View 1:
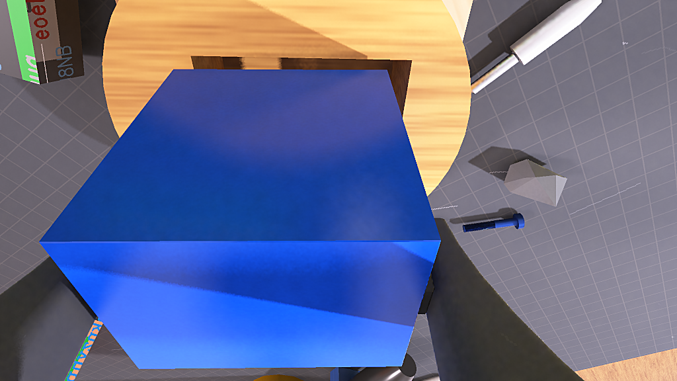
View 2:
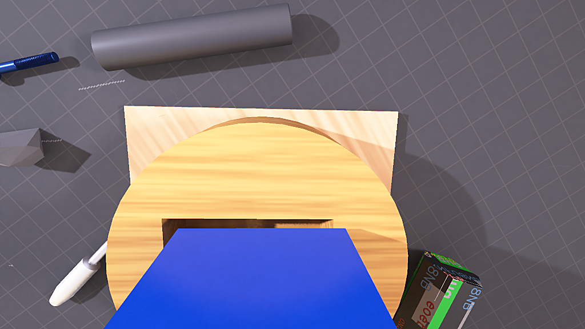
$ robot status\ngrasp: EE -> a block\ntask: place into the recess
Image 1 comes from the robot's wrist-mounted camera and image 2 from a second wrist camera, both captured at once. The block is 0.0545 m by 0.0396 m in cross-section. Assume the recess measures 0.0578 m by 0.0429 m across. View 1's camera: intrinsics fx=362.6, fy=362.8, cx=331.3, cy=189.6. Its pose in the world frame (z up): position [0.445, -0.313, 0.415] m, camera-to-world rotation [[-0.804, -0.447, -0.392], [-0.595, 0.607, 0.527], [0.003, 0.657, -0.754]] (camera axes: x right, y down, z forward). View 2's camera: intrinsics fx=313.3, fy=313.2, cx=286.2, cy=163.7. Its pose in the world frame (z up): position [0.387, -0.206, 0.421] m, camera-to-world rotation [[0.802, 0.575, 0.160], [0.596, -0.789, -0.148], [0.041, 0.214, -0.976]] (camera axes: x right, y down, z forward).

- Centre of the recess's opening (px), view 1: (304, 129)
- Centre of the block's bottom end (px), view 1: (286, 135)
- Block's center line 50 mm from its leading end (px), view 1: (265, 279)
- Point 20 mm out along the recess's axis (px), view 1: (300, 170)
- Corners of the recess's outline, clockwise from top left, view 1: (190, 55), (412, 60), (391, 185), (220, 182)
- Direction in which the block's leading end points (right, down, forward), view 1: [-0.01, -0.66, 0.75]
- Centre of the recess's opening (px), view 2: (248, 276)
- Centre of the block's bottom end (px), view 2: (262, 282)
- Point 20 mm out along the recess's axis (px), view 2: (243, 315)
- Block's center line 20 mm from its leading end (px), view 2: (259, 324)
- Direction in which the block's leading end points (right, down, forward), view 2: [-0.03, -0.21, 0.98]
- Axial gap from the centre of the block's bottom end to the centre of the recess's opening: 4 mm
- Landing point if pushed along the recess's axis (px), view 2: (263, 276)
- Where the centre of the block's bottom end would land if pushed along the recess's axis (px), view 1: (287, 128)

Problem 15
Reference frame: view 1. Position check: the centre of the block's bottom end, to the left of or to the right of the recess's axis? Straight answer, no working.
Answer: Left

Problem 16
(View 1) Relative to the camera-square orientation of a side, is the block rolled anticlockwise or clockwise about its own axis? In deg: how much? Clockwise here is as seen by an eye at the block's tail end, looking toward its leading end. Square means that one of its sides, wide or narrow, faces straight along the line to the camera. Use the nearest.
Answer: Anticlockwise, 11 deg

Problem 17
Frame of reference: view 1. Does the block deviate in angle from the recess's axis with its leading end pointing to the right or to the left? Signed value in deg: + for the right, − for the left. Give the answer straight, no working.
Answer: -1
